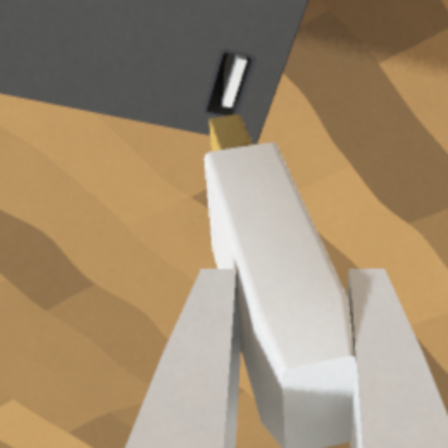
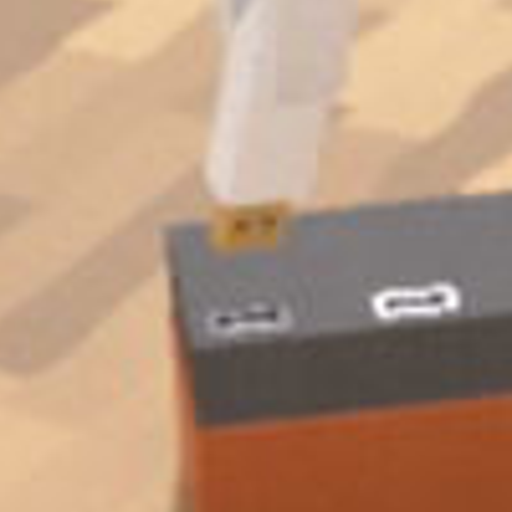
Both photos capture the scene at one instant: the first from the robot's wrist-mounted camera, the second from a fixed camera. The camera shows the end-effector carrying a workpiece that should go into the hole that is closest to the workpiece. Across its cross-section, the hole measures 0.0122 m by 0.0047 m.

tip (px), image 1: (227, 151)
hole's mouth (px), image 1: (229, 85)
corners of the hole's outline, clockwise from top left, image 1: (223, 51), (253, 58), (233, 117), (205, 111)
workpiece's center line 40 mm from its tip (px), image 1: (296, 345)
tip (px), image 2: (244, 242)
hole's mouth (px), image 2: (249, 320)
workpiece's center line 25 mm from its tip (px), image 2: (269, 125)
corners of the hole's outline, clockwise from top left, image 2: (214, 317), (281, 309), (285, 323), (217, 330)
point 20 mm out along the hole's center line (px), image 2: (243, 221)
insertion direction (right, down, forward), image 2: [0.03, 0.80, 0.60]
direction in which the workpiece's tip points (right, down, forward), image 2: [-0.20, 0.70, 0.69]
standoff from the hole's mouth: 15.8 mm
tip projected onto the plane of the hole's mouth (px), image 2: (249, 320)
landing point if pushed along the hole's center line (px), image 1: (229, 85)
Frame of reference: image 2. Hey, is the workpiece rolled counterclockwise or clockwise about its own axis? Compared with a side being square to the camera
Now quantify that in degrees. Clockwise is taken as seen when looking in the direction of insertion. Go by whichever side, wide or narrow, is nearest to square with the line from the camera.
Can't tell exactly from this view: somewhere between 20° counterclockwise and 55° counterclockwise. I'd look again from closer, or from another side.
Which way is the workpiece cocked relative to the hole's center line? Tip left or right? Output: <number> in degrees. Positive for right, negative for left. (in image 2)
-13
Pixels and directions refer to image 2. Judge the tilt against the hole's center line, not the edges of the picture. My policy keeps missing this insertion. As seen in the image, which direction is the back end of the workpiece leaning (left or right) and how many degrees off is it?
Right, 13 degrees
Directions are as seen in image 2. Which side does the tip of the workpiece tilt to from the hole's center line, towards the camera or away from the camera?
away
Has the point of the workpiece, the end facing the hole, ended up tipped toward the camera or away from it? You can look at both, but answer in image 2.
Away from it
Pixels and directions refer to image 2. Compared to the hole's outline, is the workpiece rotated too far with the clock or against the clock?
against
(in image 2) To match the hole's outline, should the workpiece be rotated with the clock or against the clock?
with
